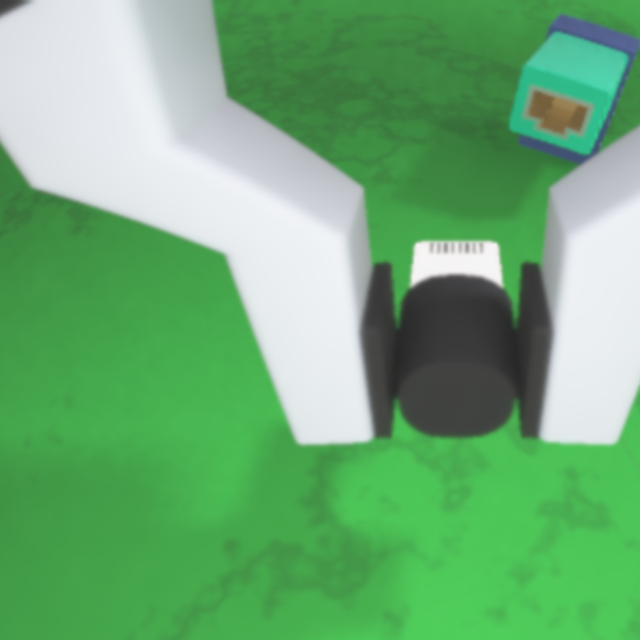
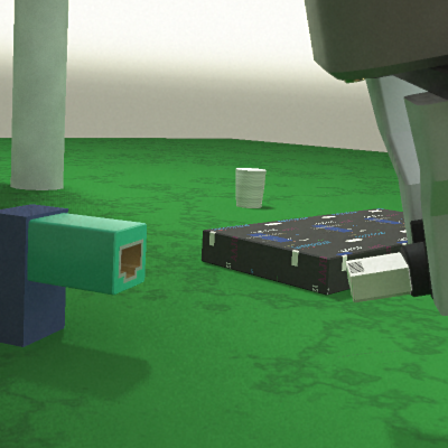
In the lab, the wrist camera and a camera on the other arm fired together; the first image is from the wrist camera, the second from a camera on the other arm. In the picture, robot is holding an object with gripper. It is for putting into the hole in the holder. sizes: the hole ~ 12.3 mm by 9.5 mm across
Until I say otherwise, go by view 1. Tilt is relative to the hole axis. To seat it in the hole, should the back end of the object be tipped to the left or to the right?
left
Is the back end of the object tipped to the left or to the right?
right
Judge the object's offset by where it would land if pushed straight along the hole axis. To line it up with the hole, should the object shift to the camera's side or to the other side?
the other side
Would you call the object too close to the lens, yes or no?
Yes
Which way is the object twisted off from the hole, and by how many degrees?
Counterclockwise, 9.6°
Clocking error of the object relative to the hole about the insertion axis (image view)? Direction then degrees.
CCW 9.6 deg
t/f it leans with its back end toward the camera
true
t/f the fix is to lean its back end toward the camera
false
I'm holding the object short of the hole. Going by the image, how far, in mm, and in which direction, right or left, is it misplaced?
2.1 mm, left
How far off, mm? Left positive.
2.1 mm
